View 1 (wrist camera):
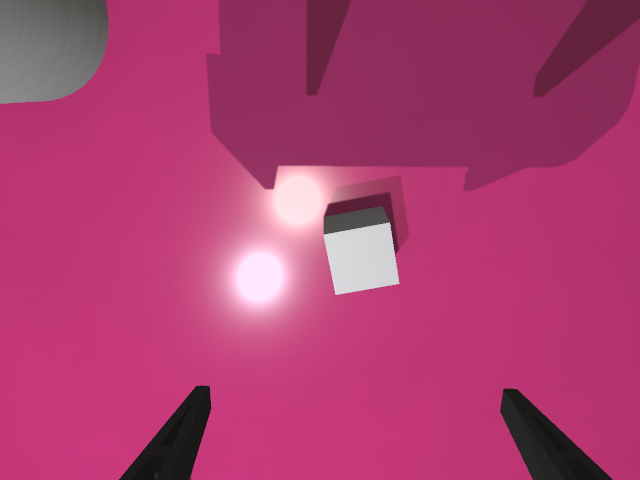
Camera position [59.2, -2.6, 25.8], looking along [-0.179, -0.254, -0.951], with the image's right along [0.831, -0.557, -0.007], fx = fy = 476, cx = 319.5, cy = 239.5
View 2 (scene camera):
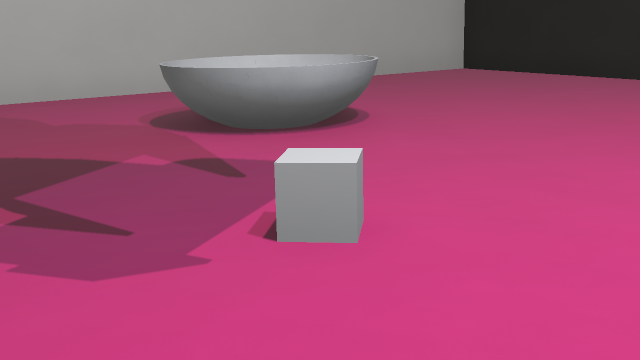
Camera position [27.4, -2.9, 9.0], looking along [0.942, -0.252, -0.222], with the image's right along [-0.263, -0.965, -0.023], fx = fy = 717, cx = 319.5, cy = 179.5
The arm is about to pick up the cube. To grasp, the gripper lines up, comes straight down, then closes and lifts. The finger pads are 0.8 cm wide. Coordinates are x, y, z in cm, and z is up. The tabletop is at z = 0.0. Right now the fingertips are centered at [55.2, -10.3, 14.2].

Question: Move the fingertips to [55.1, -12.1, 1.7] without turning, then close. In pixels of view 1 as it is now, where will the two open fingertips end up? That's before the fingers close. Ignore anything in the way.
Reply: [282, 279] and [435, 280]

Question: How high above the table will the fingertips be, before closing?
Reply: 1.7 cm

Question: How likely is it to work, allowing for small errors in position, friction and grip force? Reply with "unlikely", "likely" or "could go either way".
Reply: could go either way
